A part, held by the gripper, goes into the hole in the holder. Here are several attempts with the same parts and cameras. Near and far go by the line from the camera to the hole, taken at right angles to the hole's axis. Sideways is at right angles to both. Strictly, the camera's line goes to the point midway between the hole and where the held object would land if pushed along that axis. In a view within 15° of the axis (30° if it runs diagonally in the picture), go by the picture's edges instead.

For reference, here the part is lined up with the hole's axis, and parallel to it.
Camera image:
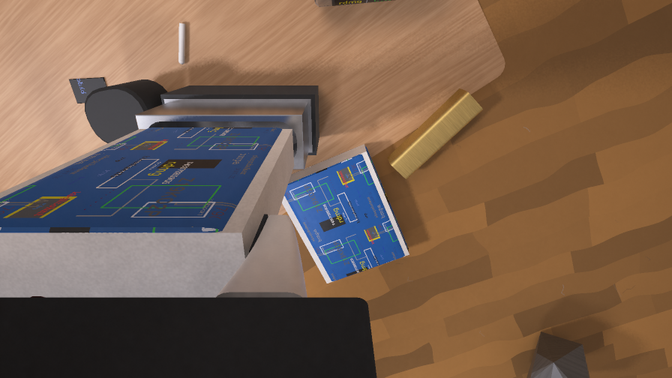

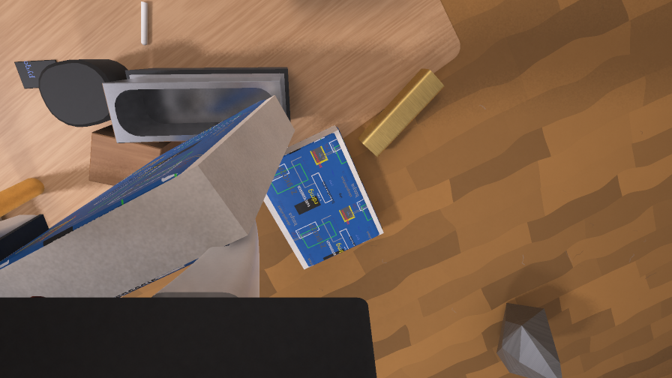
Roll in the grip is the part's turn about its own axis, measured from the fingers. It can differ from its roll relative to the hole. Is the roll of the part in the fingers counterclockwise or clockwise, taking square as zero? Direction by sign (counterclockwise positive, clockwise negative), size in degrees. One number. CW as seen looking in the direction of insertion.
+27

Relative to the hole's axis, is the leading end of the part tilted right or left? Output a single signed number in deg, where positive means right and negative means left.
+8

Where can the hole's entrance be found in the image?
(198, 112)

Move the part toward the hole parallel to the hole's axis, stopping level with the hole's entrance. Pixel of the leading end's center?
(223, 142)

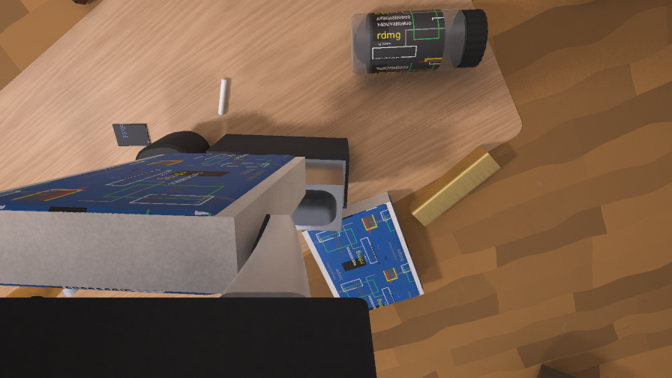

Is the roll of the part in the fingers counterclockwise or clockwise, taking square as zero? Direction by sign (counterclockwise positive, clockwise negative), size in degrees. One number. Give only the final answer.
0

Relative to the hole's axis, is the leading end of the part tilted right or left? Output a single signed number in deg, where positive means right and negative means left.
+9

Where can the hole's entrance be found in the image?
(268, 206)

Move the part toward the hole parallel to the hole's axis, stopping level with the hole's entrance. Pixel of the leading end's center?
(237, 167)

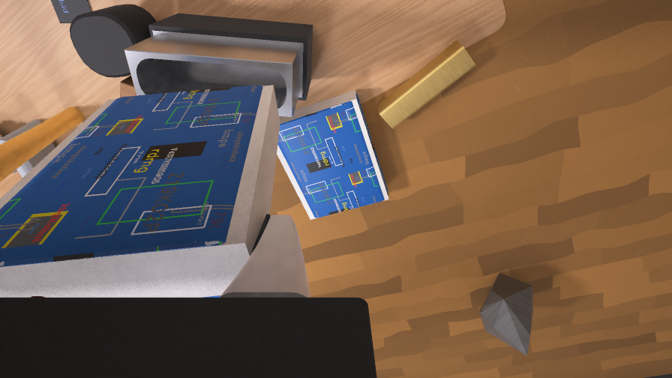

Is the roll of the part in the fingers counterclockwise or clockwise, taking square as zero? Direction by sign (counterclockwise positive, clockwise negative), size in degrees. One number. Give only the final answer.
+4

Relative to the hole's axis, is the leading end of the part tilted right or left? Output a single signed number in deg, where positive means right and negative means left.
-5

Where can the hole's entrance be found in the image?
(212, 85)

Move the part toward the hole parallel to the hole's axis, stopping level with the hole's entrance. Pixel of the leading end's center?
(214, 92)

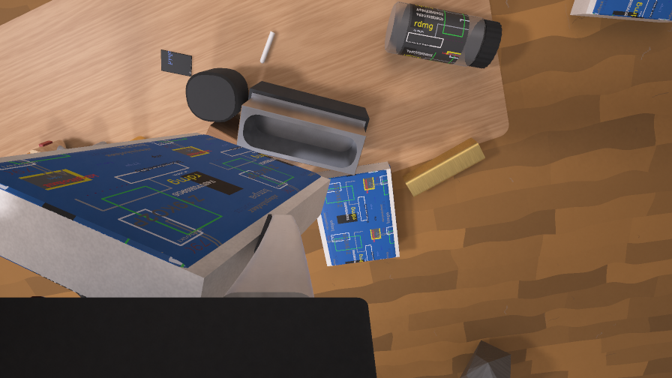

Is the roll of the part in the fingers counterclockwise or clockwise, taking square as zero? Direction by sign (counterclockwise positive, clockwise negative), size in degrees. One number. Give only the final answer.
-16

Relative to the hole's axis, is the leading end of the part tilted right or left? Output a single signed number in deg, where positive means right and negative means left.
+18

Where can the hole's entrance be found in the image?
(300, 142)

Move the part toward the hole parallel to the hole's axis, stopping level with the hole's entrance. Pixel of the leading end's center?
(276, 138)

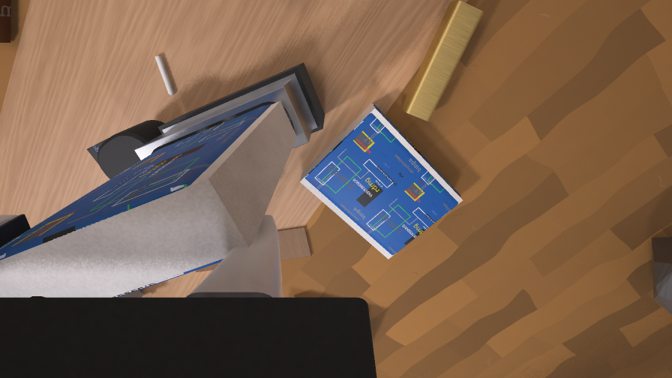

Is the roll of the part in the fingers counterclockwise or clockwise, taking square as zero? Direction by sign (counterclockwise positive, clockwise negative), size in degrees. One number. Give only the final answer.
+22

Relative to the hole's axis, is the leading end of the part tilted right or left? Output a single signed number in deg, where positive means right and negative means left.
0

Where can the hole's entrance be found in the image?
(220, 146)

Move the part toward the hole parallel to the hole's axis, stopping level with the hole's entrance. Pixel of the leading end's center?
(221, 146)

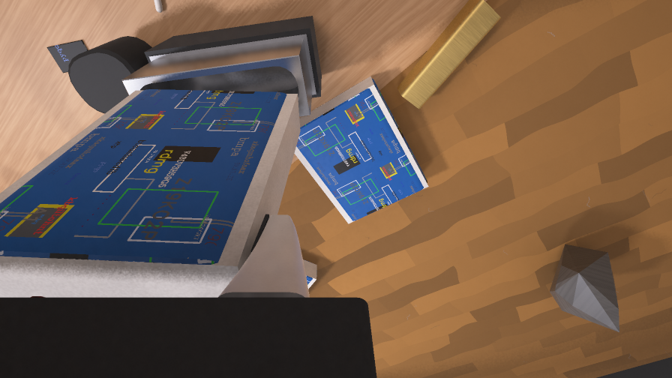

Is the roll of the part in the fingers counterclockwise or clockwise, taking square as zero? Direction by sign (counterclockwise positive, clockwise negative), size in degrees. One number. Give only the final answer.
0

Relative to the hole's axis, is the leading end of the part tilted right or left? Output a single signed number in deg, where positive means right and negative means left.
+4

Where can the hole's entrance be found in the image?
(219, 98)

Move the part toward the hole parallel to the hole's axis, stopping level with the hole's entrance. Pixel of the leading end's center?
(223, 105)

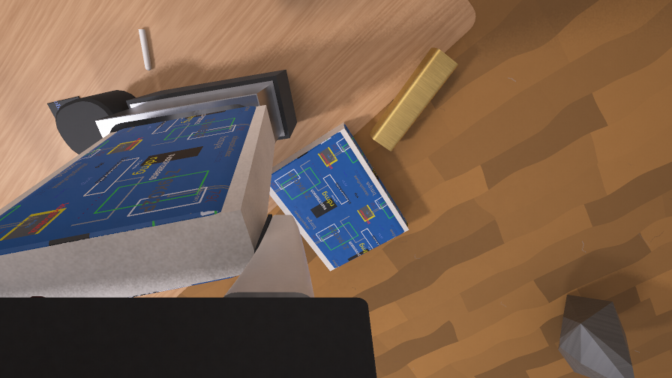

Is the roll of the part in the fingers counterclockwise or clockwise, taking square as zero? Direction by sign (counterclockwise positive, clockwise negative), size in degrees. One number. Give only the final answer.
+8

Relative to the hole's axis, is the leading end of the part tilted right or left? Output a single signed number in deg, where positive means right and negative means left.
-7

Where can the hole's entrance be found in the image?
(184, 136)

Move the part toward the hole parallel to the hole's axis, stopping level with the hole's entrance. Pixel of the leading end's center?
(200, 133)
